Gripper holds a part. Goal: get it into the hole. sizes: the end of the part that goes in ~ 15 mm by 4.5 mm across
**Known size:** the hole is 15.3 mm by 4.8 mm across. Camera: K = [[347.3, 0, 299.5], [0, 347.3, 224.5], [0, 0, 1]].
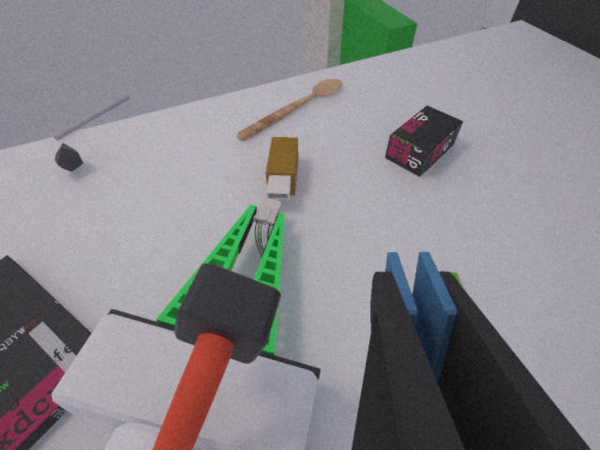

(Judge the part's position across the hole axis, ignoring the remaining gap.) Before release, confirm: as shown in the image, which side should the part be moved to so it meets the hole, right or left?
Right

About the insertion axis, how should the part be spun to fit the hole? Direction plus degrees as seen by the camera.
CCW 9°

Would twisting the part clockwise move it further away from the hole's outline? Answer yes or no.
Yes

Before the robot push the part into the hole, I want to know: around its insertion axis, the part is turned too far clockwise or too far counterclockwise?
Too far clockwise

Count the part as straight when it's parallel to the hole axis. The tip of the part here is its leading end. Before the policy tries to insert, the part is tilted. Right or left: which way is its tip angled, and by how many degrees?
Right, 10 degrees

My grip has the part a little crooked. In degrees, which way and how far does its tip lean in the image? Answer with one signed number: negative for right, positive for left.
-10°

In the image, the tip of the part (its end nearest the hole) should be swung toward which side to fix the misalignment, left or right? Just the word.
left
